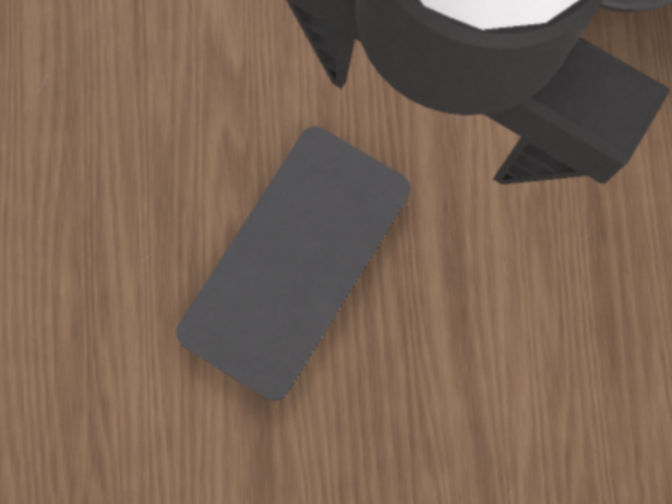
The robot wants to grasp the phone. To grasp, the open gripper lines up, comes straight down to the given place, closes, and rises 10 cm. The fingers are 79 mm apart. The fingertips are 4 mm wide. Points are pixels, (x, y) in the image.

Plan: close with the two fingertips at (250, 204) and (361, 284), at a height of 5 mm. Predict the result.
It's held firmly, and lifts cleanly.
